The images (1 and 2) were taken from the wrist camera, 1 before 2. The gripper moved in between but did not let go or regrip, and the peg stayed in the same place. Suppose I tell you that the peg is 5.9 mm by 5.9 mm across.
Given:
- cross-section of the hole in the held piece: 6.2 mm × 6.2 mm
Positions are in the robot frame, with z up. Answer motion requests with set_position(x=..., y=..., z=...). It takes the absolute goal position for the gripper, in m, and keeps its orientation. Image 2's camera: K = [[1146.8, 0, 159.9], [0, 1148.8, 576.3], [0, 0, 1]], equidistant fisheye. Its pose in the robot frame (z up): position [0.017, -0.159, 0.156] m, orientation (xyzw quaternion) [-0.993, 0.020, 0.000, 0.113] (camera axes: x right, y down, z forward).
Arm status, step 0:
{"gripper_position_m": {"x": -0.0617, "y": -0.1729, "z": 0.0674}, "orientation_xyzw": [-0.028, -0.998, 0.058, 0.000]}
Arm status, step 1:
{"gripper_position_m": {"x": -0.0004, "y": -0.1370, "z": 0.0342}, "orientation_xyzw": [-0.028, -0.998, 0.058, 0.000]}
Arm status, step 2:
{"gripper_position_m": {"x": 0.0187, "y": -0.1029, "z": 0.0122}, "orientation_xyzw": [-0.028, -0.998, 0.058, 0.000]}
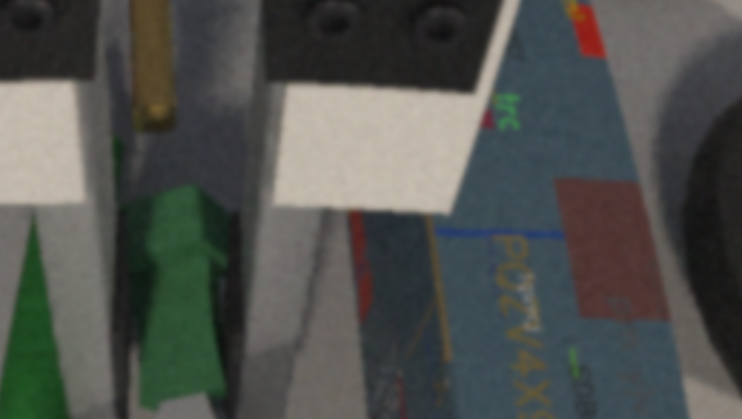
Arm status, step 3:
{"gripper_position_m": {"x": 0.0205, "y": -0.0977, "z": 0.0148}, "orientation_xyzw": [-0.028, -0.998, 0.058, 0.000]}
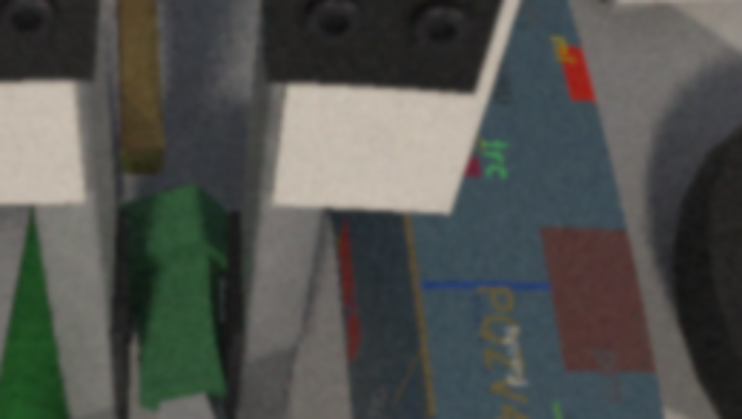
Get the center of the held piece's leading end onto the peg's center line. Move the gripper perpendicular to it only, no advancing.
set_position(x=0.0178, y=-0.0977, z=0.0149)
